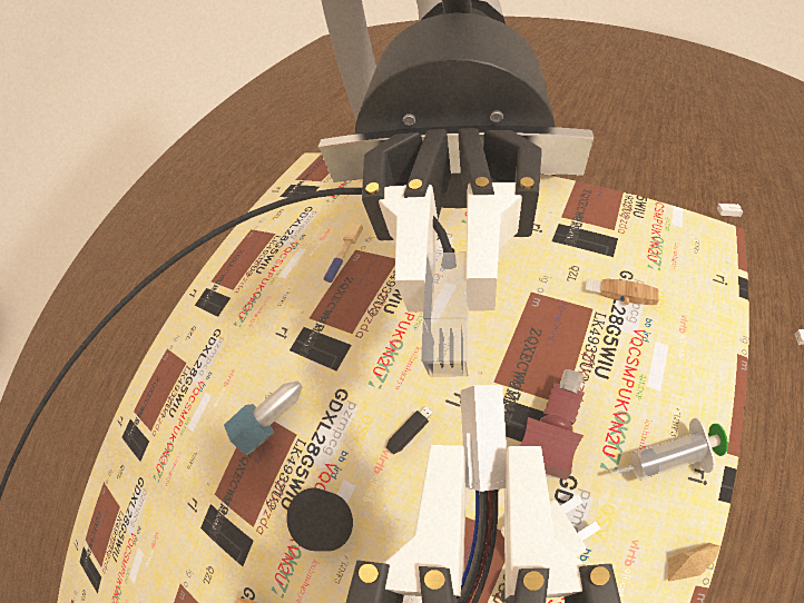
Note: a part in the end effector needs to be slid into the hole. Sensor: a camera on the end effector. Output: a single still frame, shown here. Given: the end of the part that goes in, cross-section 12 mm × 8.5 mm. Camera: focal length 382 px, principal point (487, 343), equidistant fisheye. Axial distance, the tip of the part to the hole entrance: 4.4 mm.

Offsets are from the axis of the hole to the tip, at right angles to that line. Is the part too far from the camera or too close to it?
Too far from the camera, by 3.0 mm.
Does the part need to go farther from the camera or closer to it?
Closer to the camera, by 3.0 mm.
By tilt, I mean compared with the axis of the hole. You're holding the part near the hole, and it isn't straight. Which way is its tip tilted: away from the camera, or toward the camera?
toward
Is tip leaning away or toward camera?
toward
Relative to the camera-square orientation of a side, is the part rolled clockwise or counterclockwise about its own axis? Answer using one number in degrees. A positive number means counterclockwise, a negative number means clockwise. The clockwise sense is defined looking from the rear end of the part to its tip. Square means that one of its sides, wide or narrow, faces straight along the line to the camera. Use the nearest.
-22
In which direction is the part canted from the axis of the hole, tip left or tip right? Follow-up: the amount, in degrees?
left, 3°
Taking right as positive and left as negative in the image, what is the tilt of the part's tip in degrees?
-3°
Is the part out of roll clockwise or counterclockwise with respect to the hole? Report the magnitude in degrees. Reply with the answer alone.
clockwise, 22°
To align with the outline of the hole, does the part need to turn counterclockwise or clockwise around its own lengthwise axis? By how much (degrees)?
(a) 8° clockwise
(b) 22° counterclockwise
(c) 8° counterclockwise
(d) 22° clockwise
b
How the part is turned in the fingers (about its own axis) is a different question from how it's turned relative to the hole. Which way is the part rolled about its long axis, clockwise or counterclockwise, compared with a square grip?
clockwise
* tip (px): (480, 387)
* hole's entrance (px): (446, 370)
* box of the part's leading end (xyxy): [460, 384, 502, 390]
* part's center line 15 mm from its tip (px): (483, 438)
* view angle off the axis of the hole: 74°
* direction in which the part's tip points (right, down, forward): [-0.06, -0.97, 0.23]
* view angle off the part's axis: 83°
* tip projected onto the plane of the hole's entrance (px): (480, 373)
